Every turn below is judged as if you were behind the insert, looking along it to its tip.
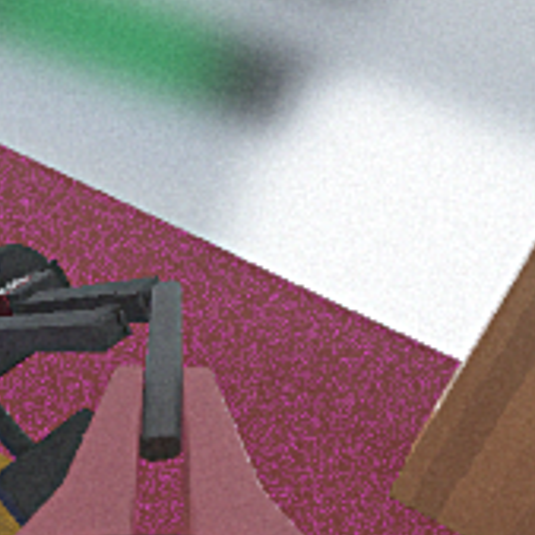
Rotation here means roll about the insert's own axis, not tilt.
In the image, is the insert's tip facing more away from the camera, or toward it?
Away
